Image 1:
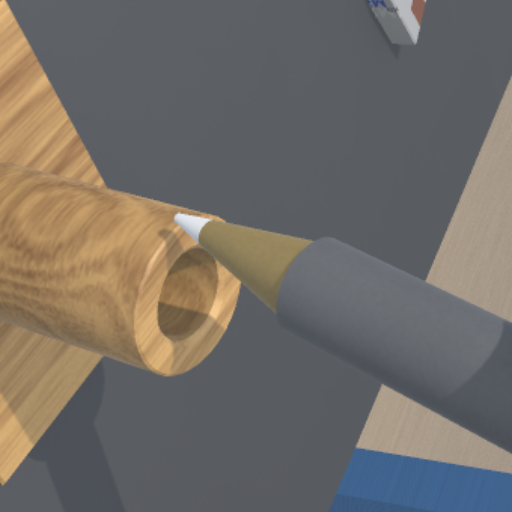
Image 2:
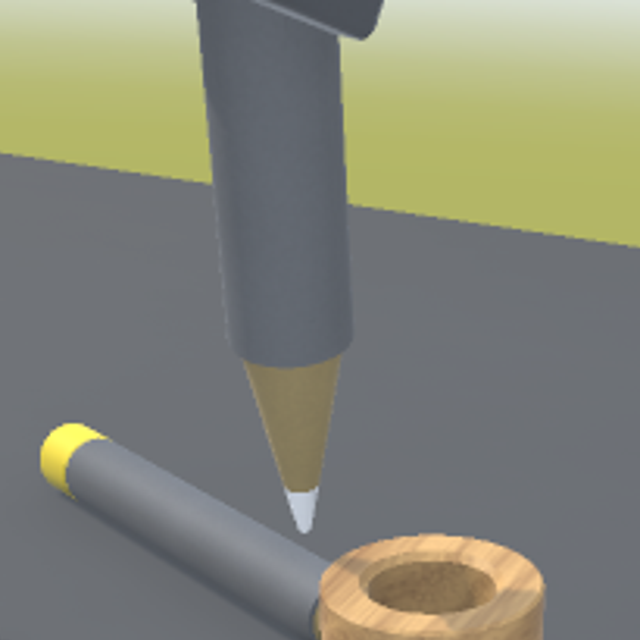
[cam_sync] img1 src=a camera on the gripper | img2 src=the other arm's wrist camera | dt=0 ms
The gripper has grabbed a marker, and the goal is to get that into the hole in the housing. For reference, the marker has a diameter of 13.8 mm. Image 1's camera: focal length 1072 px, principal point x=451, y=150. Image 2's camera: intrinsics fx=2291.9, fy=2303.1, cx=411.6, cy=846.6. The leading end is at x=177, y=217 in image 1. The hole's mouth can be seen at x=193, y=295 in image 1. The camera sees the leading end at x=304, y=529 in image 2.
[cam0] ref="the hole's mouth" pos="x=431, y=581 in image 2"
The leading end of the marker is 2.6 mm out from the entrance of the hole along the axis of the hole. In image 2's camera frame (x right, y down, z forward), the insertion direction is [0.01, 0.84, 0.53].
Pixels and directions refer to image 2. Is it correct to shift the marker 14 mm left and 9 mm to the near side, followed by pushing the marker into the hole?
Not yet. That move goes the wrong way. Swing the marker's back end 10 degrees to the far side, pivoting on its leading end. Shift the marker 14 mm right and 9 mm to the near side. Then slide it straight in.
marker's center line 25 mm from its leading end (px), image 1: x=311, y=285
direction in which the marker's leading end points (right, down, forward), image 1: [-0.82, -0.33, 0.46]
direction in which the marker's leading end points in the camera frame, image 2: [0.03, 0.74, 0.67]
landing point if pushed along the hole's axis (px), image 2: x=305, y=550
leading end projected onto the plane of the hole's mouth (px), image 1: x=163, y=213
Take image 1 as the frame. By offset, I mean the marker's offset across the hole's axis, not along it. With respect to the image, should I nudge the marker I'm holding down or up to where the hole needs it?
down
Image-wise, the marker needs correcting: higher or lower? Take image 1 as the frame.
Lower
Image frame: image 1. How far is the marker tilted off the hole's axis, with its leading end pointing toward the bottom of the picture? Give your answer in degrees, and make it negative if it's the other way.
-10
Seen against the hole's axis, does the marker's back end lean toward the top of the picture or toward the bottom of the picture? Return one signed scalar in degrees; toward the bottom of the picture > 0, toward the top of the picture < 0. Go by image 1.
10
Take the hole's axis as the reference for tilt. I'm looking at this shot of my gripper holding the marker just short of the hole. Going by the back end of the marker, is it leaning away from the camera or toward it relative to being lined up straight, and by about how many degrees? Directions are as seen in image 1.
Toward the camera, 3°
